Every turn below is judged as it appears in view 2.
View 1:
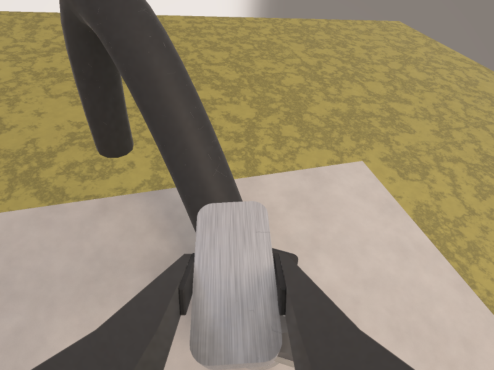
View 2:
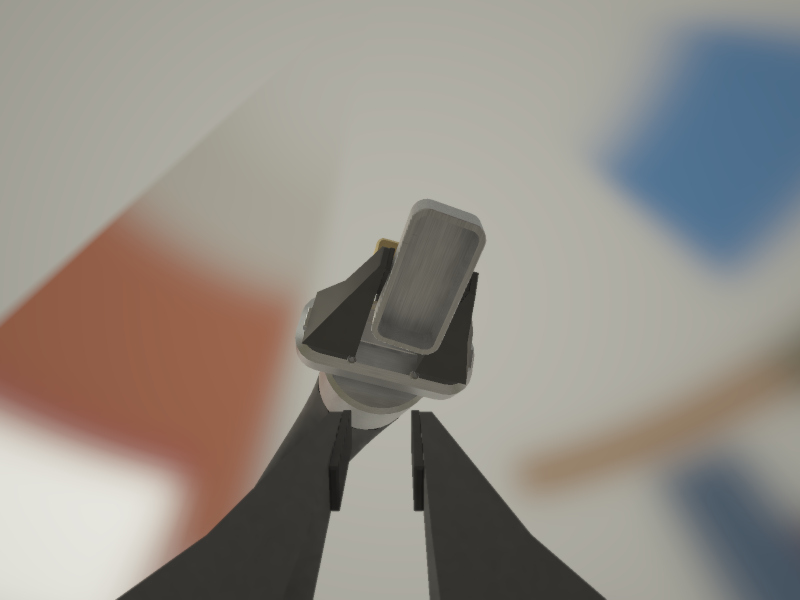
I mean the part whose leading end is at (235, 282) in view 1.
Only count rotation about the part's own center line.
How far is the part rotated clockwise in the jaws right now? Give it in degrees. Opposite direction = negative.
3.2
